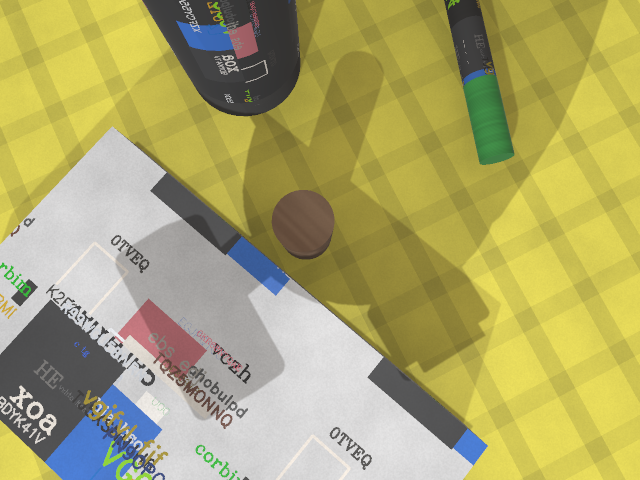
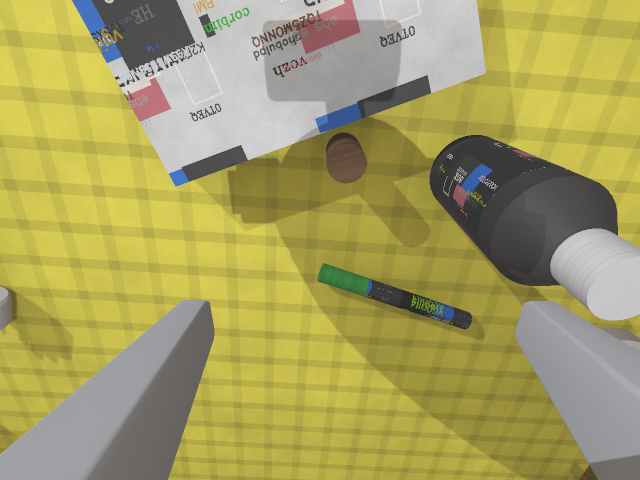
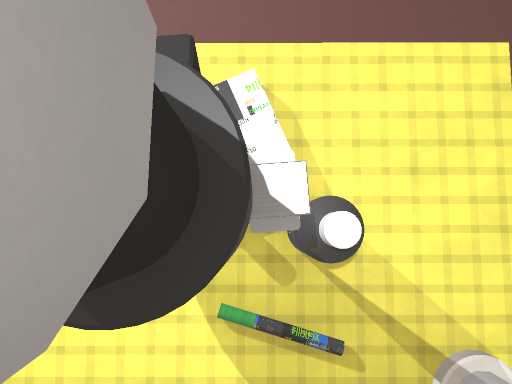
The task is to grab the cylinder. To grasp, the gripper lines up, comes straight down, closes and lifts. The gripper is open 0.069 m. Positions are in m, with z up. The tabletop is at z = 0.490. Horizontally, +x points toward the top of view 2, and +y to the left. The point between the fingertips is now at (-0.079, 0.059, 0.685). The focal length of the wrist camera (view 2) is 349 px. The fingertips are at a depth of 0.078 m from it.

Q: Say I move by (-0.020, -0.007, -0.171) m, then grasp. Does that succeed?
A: No

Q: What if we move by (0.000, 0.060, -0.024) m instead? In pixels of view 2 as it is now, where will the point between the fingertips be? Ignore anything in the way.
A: (148, 263)

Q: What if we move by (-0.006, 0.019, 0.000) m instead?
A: (283, 338)
